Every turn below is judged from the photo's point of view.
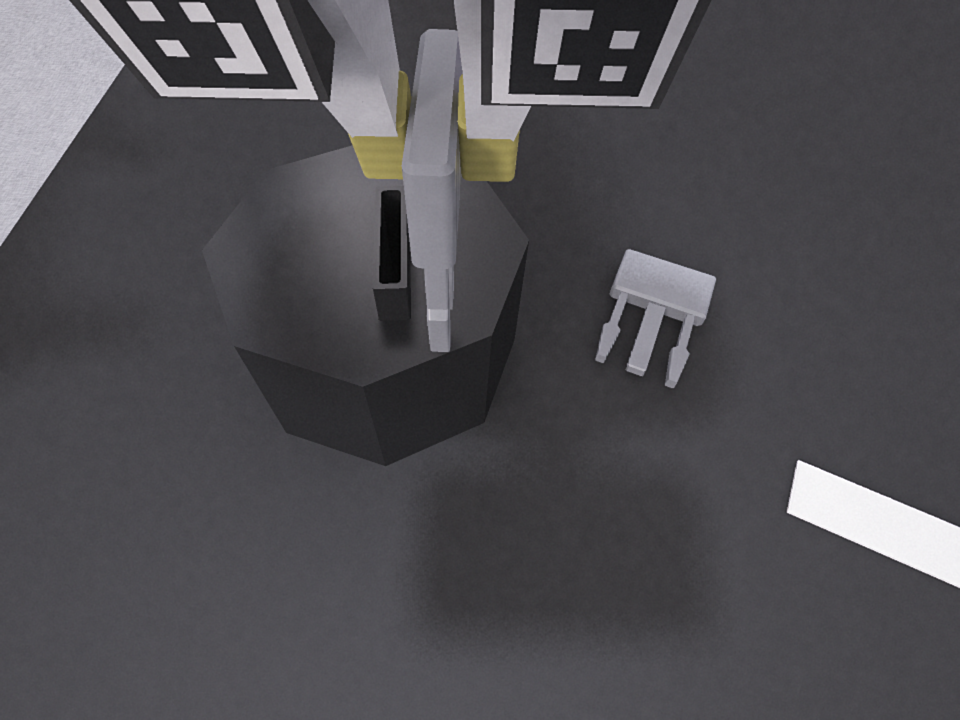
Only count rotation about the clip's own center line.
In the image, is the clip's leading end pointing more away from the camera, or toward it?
away
